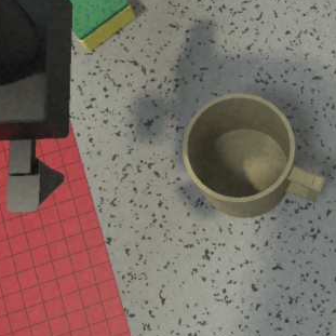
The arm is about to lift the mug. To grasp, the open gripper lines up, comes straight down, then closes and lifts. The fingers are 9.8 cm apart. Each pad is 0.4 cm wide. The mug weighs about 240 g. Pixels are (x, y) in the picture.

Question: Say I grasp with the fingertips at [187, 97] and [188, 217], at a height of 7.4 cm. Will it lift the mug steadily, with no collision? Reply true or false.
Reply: false
